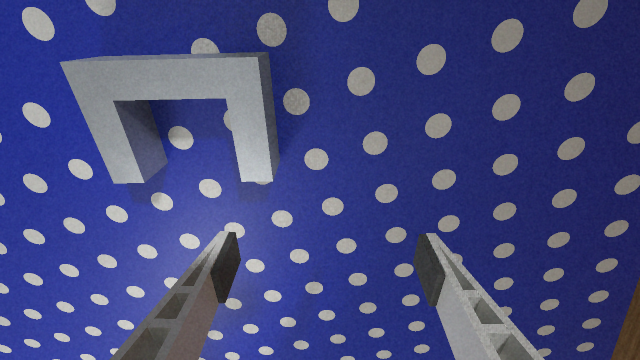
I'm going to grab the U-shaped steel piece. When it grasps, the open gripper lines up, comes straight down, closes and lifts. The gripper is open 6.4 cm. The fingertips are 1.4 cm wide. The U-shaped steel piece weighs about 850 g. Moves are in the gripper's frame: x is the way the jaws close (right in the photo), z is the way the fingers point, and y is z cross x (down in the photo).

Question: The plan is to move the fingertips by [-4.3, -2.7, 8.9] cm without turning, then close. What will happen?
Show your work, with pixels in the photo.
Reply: Open fingertips: [202, 108] and [308, 108]
Their height above the table: 0.9 cm
Way in: clear.
The fingers overlap it by 2.0 cm from their tips.
Width at the pads: 1.9 cm
Once gripped, the pads press on it head-on.
Weight: about 850 g
Center of mass: [185, 107], 4.0 cm horizontally from the middle of where it's gripped
The pads can hold that.
Answer: It's held firmly, and lifts cleanly.
